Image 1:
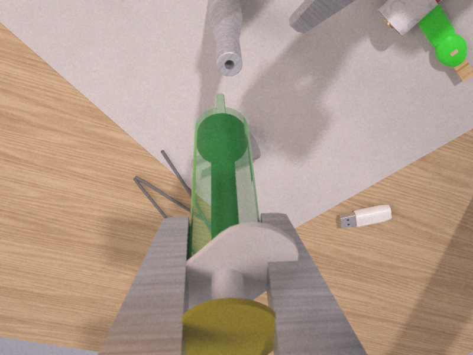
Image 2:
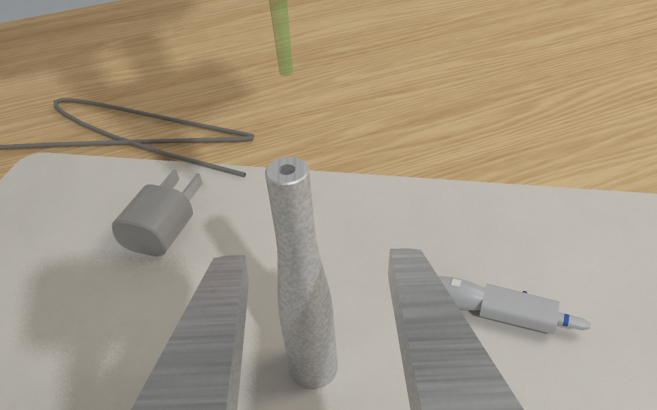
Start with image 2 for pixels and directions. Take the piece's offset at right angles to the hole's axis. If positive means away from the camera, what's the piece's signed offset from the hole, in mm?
+3.8 mm

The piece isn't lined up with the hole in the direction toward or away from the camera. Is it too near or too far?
Too far

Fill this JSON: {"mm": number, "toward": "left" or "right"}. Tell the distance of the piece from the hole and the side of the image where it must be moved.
{"mm": 2.7, "toward": "left"}

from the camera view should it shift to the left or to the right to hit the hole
to the left

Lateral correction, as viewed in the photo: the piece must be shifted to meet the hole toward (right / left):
Left
